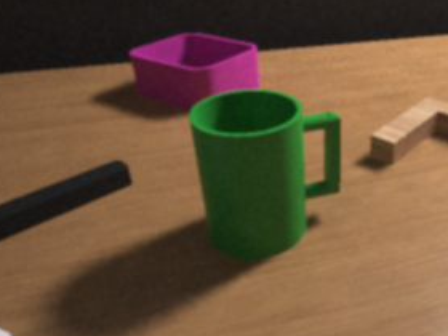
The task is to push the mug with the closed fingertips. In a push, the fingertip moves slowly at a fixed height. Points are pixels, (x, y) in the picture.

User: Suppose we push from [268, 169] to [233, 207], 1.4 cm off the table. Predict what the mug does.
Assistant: It slides, and turns counterclockwise by about 50° (seen from above).
